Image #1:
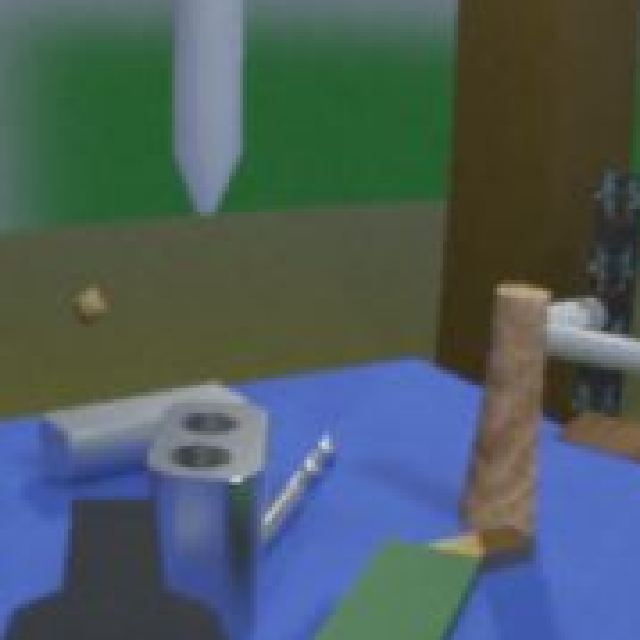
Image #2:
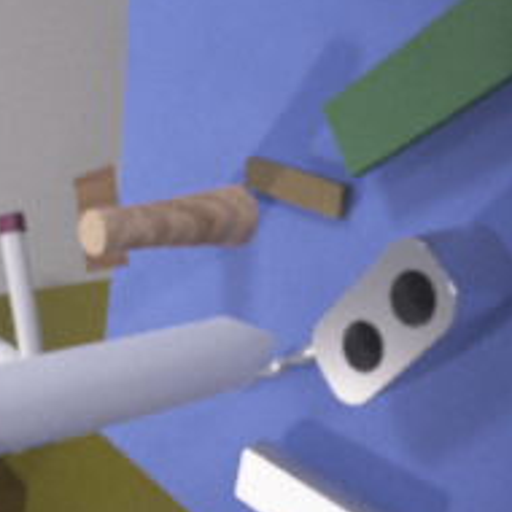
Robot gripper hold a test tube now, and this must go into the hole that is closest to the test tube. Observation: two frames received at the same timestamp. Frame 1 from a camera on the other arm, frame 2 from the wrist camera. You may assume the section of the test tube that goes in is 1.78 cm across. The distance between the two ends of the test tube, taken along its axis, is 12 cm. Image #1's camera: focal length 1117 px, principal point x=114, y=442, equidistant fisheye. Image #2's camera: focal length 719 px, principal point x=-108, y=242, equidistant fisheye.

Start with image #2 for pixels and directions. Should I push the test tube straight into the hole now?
Yes. It's lined up and straight, so guide it straight in.
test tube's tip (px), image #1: x=205, y=212
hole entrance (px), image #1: x=200, y=456
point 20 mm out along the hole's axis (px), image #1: x=202, y=390
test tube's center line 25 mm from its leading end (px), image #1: x=207, y=120
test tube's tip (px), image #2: x=271, y=341
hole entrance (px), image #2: x=412, y=298
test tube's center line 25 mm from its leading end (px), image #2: x=198, y=361
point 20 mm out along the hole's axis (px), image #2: x=379, y=309
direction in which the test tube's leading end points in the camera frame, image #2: [0.95, -0.10, 0.30]
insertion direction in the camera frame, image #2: [0.95, -0.10, 0.30]
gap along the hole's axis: 70.4 mm
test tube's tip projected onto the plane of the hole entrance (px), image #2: x=413, y=298
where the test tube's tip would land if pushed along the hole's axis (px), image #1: x=200, y=456
